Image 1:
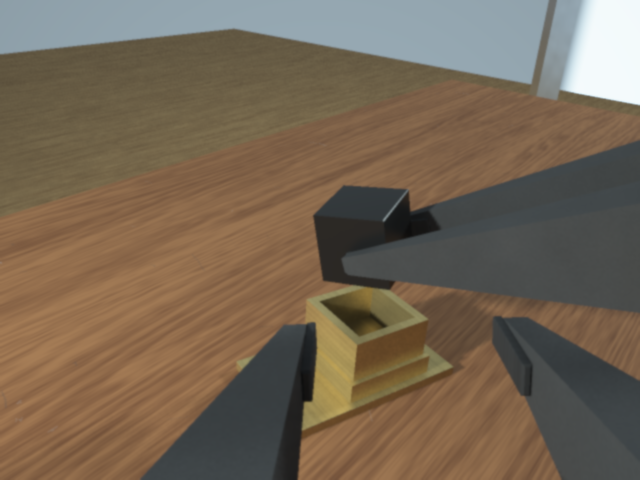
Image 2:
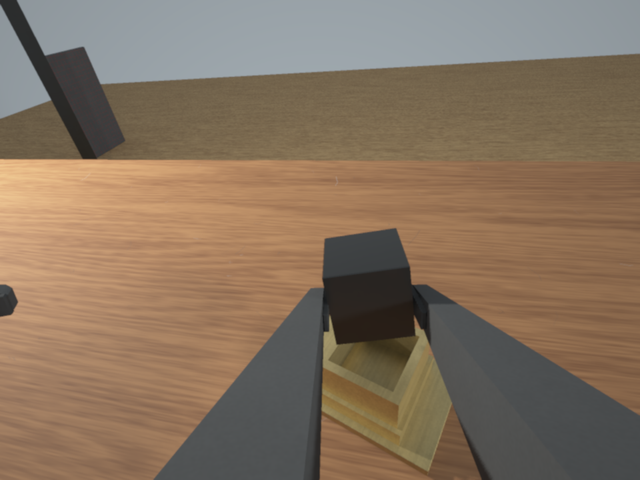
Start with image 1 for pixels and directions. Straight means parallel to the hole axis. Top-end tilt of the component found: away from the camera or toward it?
The top end is tilted 2° toward the camera.
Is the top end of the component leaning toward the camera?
Yes
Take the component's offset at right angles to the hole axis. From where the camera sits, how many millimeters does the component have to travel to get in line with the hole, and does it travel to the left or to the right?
1 mm, to the right
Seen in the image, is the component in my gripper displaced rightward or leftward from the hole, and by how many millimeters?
Leftward, 1 mm
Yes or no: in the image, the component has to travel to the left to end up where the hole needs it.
No
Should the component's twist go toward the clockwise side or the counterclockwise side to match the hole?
clockwise
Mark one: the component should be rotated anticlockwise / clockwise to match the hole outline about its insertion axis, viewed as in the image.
clockwise
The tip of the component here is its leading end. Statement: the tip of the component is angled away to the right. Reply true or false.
true
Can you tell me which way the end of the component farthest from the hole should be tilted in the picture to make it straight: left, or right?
Right
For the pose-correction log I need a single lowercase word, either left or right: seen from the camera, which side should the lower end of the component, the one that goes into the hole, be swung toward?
left
